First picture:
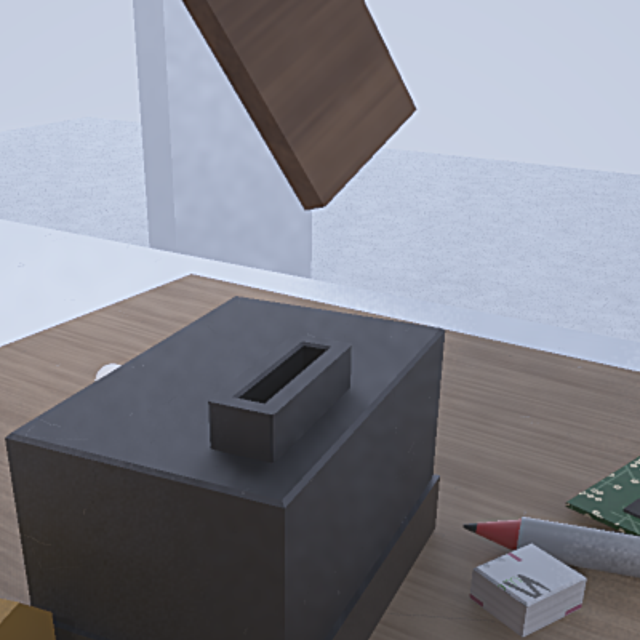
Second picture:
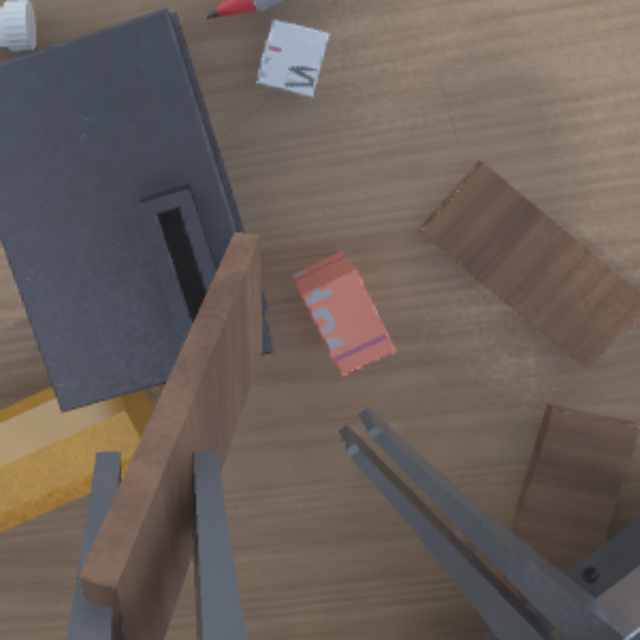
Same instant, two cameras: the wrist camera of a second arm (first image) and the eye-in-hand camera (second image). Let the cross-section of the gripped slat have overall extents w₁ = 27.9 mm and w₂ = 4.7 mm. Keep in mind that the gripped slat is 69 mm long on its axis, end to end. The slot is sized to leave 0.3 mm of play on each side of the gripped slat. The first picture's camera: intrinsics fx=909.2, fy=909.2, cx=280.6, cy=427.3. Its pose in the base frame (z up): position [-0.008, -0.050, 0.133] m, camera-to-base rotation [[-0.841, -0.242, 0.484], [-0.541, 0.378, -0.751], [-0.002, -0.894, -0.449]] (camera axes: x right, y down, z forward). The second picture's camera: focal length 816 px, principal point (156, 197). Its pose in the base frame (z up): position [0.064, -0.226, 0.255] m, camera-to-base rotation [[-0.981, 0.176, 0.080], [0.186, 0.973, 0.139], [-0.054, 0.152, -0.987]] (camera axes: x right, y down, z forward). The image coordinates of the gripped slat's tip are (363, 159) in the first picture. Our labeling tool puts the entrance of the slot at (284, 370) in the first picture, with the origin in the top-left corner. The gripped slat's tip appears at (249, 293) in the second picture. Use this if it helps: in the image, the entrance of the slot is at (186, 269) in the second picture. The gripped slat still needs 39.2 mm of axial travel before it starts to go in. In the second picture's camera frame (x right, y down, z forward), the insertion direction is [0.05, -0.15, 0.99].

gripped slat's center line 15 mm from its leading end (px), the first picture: (318, 75)
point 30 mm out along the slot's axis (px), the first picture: (285, 209)
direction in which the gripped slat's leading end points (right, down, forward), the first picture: [0.50, 0.72, 0.48]
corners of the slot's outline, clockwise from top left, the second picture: (157, 215), (178, 208), (214, 321), (193, 327)
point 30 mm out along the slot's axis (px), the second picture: (183, 304)
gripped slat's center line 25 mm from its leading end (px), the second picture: (211, 389)
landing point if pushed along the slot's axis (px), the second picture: (239, 248)
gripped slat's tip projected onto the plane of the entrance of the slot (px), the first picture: (354, 380)

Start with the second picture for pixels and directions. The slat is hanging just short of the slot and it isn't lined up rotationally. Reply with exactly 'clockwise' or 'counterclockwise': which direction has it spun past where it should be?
clockwise

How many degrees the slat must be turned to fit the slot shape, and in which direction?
18° counterclockwise

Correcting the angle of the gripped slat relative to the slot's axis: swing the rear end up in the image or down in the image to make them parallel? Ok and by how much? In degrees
25° up

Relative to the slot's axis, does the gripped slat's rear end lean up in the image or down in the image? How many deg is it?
25° down

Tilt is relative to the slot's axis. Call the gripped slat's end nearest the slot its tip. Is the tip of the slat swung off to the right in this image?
Yes.

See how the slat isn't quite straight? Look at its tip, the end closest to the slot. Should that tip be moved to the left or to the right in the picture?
Left

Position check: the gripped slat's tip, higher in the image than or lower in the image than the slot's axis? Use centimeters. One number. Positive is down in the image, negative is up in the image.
-0.5

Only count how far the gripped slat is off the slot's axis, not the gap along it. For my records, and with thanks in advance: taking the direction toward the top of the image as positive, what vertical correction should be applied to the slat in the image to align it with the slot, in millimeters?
-5 mm
